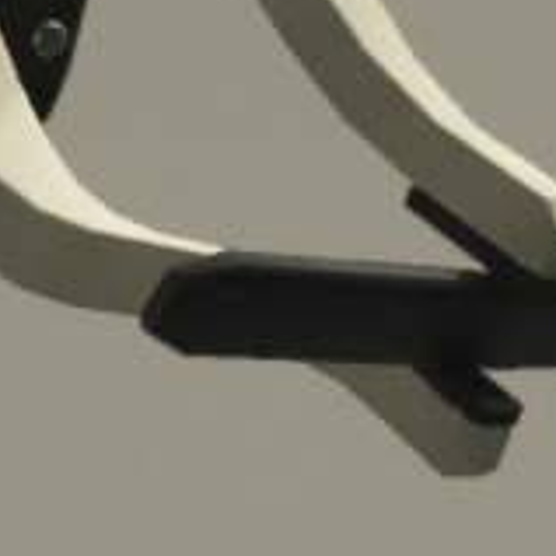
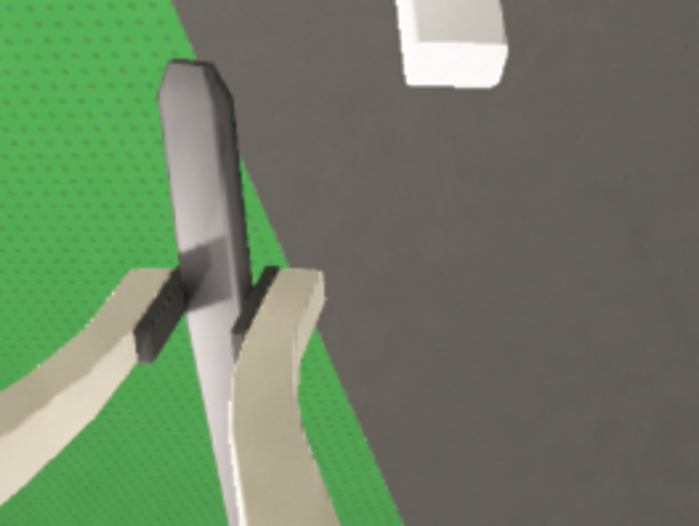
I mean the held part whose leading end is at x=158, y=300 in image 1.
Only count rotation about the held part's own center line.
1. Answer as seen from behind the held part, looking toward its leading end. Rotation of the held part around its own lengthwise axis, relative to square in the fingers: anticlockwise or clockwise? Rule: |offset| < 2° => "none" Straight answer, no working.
Anticlockwise
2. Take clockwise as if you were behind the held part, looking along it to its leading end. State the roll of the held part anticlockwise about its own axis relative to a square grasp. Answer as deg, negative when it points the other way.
22
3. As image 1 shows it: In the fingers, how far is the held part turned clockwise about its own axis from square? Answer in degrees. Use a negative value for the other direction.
22
